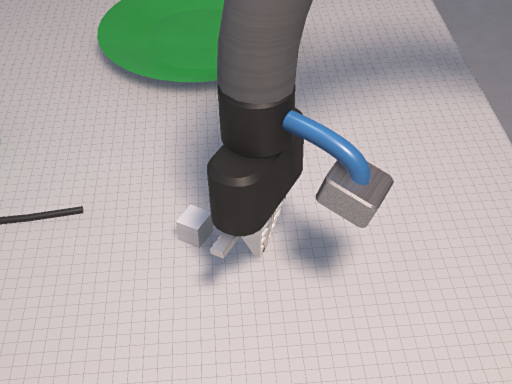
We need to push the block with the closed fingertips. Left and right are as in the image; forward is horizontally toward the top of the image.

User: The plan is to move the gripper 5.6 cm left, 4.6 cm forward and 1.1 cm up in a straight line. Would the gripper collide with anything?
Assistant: Yes
